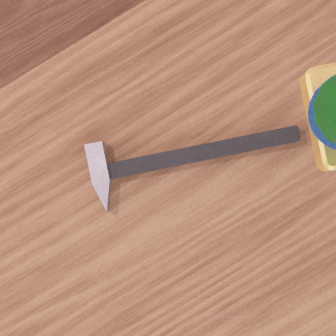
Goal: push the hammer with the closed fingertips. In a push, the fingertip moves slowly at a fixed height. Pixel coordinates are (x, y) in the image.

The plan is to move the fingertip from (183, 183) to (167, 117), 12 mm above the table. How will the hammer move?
It slides, and turns counterclockwise by about 40° (seen from above).
